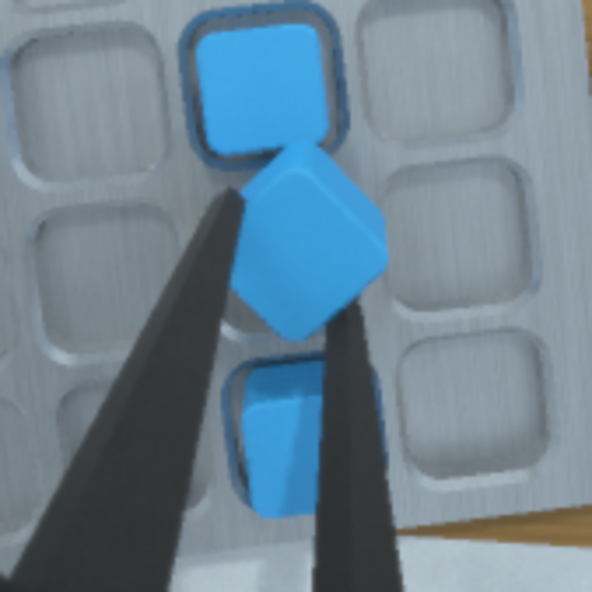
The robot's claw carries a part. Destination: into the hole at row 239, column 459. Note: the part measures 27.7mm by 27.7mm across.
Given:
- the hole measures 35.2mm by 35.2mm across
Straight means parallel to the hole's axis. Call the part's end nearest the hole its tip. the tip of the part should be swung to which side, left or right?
left
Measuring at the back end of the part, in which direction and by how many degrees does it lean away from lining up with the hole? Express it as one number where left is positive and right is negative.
+5°
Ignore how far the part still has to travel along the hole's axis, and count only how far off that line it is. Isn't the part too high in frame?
Yes
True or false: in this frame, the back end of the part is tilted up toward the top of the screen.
False
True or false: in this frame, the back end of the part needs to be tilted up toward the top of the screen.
True
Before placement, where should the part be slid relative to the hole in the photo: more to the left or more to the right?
It should be slid more to the right.
